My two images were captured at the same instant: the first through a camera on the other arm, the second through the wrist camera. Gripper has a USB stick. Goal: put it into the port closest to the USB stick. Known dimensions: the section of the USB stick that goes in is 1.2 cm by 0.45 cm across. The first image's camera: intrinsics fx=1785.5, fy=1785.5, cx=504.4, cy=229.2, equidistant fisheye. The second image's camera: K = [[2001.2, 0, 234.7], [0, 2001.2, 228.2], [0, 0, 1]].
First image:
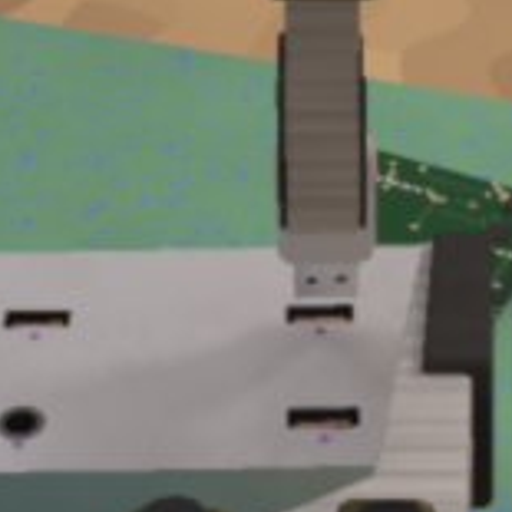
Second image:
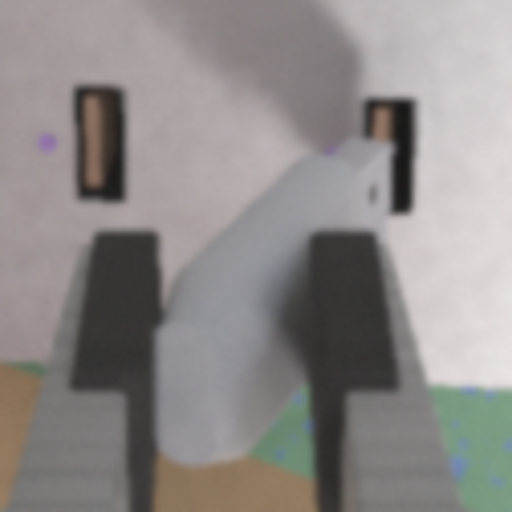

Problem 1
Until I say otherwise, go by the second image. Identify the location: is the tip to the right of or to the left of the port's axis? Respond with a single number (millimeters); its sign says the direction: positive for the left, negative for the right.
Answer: 1.5

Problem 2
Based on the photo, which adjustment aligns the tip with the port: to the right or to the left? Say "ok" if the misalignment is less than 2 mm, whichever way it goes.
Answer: ok

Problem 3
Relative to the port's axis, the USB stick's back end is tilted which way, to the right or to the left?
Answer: Left

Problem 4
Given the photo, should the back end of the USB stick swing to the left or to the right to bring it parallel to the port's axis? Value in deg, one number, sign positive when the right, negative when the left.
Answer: 16

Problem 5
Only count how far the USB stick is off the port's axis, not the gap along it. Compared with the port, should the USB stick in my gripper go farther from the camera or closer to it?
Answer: It should go closer to the camera.

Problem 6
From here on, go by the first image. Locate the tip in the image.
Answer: (326, 288)

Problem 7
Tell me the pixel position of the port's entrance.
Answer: (319, 313)

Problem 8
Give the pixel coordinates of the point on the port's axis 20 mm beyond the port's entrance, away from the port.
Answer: (318, 228)

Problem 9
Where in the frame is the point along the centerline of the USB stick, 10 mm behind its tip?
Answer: (326, 255)

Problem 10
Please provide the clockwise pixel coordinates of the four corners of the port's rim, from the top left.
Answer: (286, 305), (352, 304), (353, 321), (286, 323)

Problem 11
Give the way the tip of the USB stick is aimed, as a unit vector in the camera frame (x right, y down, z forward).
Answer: [-0.07, 0.62, 0.78]

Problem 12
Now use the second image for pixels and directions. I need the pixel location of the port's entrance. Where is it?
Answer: (389, 156)

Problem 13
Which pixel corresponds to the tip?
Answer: (368, 196)

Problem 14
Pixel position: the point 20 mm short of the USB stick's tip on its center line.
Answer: (295, 274)

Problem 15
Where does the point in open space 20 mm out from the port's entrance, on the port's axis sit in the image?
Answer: (379, 236)

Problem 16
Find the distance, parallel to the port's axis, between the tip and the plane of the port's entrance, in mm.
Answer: 7.3 mm

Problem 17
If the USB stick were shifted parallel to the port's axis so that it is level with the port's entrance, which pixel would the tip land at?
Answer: (372, 168)

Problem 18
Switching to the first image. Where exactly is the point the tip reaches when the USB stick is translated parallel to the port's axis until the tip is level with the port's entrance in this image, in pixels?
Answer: (327, 319)
